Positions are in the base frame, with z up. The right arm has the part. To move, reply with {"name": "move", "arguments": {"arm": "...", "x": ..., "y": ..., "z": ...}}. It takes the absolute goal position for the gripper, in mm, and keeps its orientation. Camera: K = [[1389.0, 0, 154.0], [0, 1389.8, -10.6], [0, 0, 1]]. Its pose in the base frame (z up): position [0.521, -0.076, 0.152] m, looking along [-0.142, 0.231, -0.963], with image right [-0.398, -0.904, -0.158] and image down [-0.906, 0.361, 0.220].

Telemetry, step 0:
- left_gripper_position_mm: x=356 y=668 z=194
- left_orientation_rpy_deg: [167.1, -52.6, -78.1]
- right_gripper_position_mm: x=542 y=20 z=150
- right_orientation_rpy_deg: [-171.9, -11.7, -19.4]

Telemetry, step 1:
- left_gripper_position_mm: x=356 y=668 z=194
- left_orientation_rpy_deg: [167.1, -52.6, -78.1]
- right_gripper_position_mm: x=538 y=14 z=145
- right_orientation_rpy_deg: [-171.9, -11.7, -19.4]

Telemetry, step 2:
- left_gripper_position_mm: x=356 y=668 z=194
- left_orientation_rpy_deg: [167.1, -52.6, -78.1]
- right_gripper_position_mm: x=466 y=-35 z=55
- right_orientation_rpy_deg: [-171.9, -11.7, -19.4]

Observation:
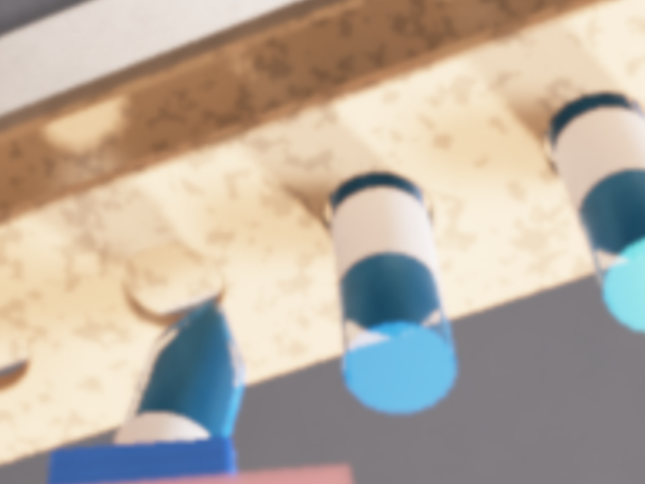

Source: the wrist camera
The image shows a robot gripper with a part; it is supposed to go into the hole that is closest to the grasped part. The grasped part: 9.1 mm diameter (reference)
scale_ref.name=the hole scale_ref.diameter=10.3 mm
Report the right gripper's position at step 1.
x=538 y=14 z=145

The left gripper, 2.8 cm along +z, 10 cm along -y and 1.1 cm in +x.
{"name": "move", "arguments": {"arm": "left", "x": 367, "y": 568, "z": 222}}

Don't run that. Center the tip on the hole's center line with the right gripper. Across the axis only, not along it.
{"name": "move", "arguments": {"arm": "right", "x": 468, "y": -31, "z": 55}}
